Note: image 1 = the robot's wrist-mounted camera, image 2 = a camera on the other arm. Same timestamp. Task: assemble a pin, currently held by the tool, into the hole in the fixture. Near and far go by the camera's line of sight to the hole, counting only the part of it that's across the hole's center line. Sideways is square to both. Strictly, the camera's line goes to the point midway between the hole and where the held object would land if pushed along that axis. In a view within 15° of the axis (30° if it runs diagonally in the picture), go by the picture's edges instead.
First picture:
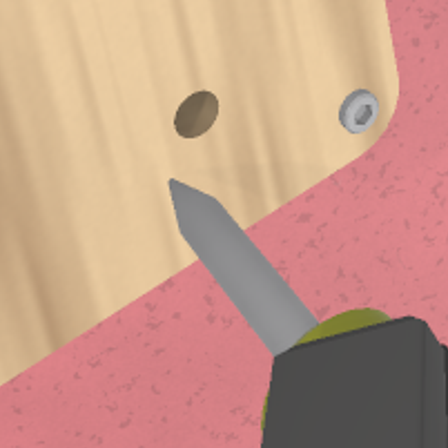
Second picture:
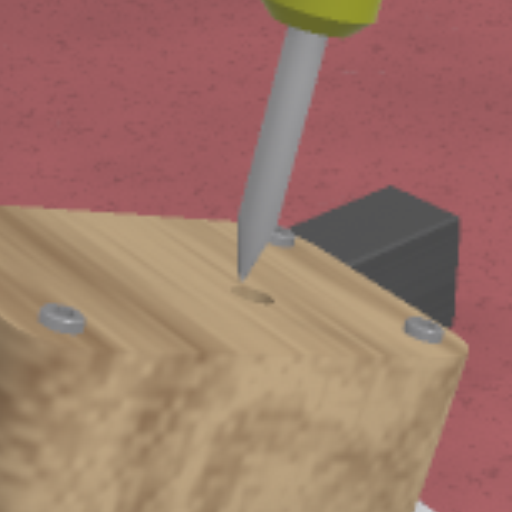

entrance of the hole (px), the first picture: [196, 114]
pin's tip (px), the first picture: [171, 181]
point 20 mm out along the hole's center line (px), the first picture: [312, 230]
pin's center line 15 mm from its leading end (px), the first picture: [249, 279]
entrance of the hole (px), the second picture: [252, 295]
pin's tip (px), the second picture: [241, 280]
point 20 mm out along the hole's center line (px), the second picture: [308, 109]
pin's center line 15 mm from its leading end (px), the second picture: [279, 137]
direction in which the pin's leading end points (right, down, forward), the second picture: [-0.25, 0.89, 0.38]
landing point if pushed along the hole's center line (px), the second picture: [234, 305]
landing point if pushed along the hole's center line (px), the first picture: [157, 166]

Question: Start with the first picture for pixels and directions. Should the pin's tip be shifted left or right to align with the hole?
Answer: right

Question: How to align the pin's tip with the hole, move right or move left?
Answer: right

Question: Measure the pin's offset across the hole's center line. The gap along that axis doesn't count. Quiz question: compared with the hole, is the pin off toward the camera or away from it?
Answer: Away from it

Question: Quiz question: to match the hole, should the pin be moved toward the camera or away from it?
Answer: Toward it

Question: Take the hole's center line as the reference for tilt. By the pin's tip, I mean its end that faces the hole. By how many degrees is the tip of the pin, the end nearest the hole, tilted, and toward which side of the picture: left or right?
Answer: 2° to the right

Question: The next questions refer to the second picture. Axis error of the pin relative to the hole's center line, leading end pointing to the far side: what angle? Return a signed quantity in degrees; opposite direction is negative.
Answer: +1

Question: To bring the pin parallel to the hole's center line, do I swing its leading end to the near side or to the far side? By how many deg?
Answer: 1 degree to the near side
